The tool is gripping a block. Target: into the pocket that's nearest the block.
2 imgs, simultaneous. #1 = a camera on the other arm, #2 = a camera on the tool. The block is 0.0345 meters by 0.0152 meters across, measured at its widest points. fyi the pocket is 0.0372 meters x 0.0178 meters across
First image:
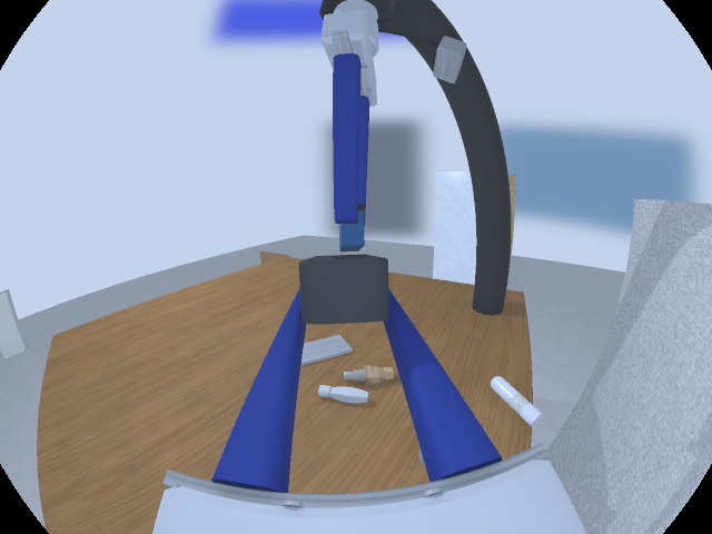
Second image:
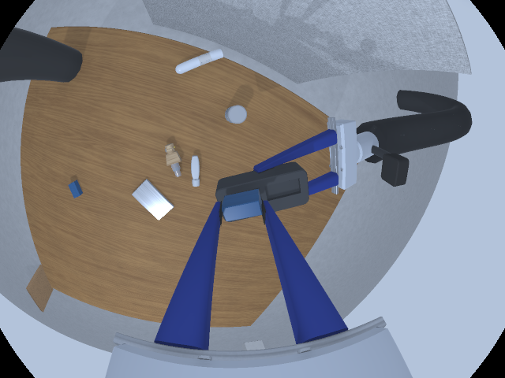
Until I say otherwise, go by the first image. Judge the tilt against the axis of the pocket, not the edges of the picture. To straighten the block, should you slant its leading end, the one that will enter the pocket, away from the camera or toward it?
away
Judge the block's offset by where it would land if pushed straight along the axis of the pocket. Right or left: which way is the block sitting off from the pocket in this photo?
right
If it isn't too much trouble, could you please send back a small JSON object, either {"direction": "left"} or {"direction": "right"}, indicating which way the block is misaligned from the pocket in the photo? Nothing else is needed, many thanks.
{"direction": "right"}
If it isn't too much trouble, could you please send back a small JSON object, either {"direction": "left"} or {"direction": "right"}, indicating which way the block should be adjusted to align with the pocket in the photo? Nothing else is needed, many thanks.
{"direction": "left"}
